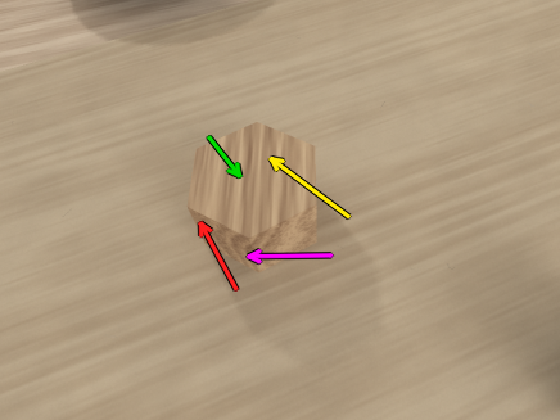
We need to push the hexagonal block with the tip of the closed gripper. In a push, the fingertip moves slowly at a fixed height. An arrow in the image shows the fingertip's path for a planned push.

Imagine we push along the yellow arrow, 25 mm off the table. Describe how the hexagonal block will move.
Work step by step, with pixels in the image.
The push goes from (348, 216) to (271, 159).
In the image, it goes mostly left.
The center of mass is at (258, 197). Projected to the push's height, it's at (255, 185).
The push's line passes above the center of mass.
Pushing left, above the center of mass, turns it counterclockwise.
Answer: It slides, and turns counterclockwise by about 25° (seen from above).
